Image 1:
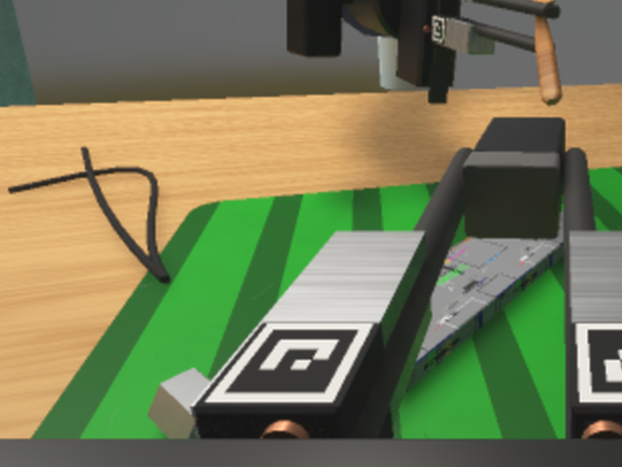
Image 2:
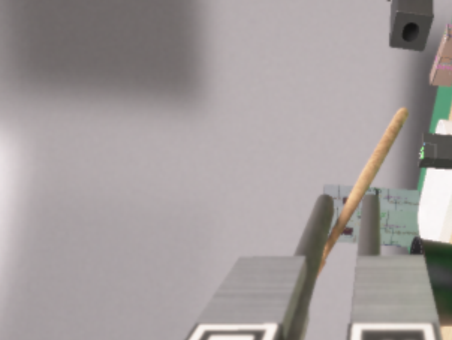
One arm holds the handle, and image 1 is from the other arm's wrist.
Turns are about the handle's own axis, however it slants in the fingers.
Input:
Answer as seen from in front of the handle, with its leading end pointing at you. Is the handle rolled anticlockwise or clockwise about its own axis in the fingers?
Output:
anticlockwise
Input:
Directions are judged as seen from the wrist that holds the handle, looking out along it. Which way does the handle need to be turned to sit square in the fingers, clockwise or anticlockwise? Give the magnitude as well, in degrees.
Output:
26.9 degrees anticlockwise
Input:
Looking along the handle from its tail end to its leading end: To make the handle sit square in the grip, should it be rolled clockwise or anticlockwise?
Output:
anticlockwise
